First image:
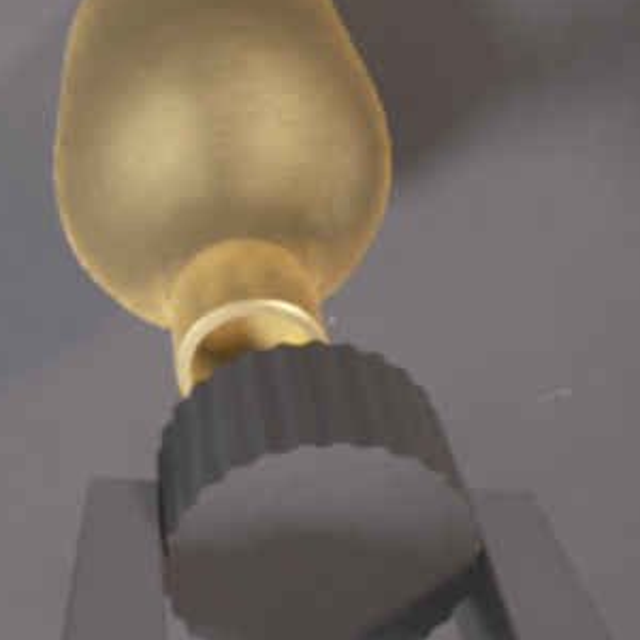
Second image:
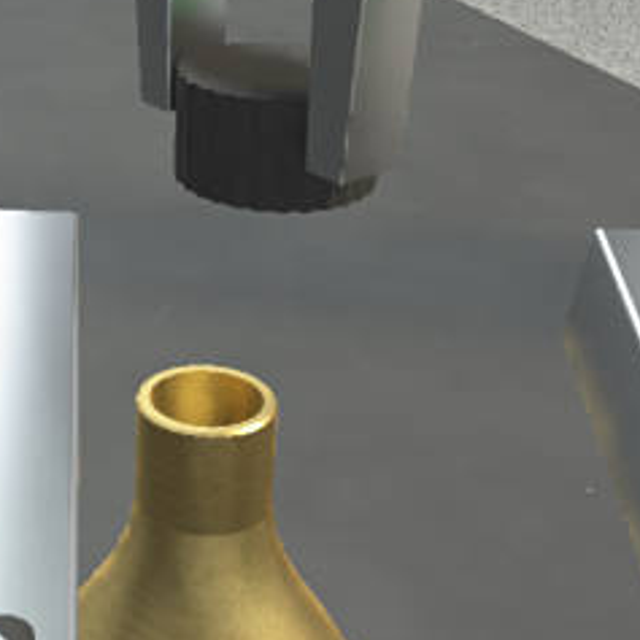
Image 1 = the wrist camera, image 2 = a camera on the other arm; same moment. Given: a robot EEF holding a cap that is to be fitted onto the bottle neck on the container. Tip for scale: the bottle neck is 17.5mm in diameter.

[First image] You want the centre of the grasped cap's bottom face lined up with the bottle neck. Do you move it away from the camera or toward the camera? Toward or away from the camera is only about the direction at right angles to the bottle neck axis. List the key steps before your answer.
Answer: The first image: leading end at (297, 459), bottle neck at (253, 369)
The second image: leading end at (274, 175), bottle neck at (206, 397)
Let g be the gap along the axis, d the offset away from the first image's camera, and s the offset to the right in the first image
s ≈ 2.7 mm
In the first image it looks 8.3 mm out along the axis: 0.57 g + 0.82 d - 0.02 s = 8.3
In the second image it looks 27.2 mm out along the axis: 0.87 g - 0.4 d - 0.27 s = 27.2
Solving: g = 27.9 mm, d = -9.2 mm
So: away

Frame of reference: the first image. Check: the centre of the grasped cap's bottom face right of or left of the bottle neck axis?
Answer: right
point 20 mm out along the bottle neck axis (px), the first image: (272, 484)
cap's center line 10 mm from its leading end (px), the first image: (313, 537)
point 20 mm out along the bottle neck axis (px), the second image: (211, 250)
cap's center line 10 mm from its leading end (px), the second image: (278, 97)
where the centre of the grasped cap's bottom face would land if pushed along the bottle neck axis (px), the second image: (264, 377)
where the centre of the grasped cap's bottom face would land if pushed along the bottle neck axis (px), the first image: (264, 296)

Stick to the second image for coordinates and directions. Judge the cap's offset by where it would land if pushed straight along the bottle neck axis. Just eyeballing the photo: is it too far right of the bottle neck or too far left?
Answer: It's too far right.

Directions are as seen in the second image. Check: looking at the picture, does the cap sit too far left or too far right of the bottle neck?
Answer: Too far right
